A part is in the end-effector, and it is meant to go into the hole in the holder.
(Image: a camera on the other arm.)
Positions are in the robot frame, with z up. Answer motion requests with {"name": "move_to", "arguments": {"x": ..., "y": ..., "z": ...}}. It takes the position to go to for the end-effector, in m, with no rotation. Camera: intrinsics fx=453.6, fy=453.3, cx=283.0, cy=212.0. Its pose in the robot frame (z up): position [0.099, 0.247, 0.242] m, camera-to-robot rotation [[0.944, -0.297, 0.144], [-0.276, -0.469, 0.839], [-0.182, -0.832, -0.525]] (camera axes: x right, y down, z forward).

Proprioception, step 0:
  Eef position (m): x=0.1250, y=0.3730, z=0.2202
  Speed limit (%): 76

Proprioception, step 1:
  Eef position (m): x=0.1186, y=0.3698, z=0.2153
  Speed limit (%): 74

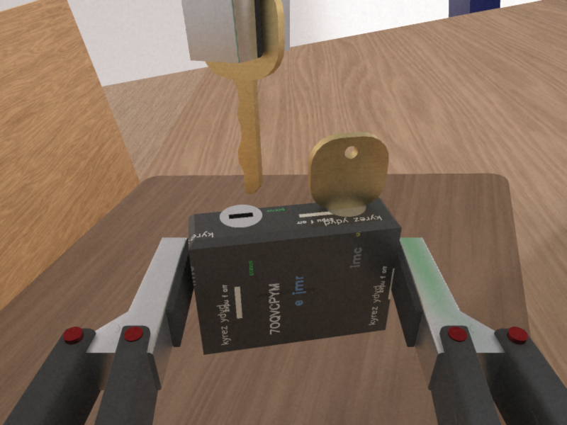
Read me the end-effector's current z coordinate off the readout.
0.2153

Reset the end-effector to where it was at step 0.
{"name": "move_to", "arguments": {"x": 0.1250, "y": 0.3730, "z": 0.2202}}

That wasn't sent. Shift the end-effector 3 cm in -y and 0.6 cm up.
{"name": "move_to", "arguments": {"x": 0.1186, "y": 0.3398, "z": 0.2213}}

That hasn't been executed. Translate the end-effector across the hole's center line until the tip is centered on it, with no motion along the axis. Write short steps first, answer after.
Now at x=0.1186, y=0.3698, z=0.2153
Move by x=-0.0036, y=-0.0001, z=0.0006
x: 0.1186 - 0.0036 = 0.1150
y: 0.3698 - 0.0001 = 0.3697
z: 0.2153 + 0.0006 = 0.2159
So: {"name": "move_to", "arguments": {"x": 0.1150, "y": 0.3697, "z": 0.2159}}
